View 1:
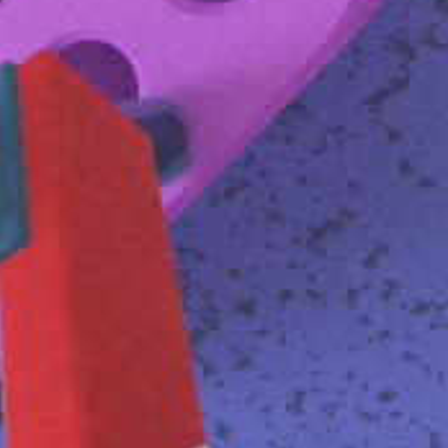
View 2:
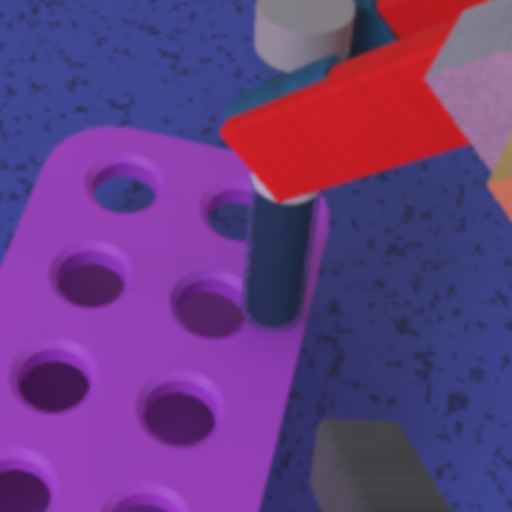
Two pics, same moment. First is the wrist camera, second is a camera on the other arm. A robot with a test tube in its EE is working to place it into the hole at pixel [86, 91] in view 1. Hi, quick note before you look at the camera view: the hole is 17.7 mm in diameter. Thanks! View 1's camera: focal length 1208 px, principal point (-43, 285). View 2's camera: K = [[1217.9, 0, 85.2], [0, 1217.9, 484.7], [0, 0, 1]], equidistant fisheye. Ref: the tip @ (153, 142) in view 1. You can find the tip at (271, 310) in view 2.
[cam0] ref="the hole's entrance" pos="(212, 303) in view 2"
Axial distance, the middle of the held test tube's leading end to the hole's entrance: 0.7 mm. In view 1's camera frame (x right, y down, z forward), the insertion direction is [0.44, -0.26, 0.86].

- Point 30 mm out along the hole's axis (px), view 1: (17, 116)
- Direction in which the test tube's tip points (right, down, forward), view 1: [0.45, -0.19, 0.87]
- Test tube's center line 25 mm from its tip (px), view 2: (279, 243)
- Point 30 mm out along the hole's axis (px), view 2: (223, 228)
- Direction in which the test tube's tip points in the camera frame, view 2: [0.05, 0.49, 0.87]
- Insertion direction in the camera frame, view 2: [0.01, 0.44, 0.90]
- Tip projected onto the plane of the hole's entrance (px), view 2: (271, 311)
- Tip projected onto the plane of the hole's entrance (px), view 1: (154, 141)

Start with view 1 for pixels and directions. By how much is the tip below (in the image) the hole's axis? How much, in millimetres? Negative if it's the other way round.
12.5

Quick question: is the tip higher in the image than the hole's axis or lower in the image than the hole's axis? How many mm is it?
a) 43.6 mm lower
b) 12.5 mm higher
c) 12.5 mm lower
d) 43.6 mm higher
c

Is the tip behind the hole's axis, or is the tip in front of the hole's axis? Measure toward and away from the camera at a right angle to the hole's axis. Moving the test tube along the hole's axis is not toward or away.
In front

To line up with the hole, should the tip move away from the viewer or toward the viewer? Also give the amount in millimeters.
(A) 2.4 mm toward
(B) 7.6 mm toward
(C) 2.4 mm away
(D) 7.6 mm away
D

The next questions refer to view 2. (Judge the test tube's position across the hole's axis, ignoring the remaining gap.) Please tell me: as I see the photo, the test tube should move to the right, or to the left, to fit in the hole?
To the left

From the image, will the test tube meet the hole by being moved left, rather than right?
Yes
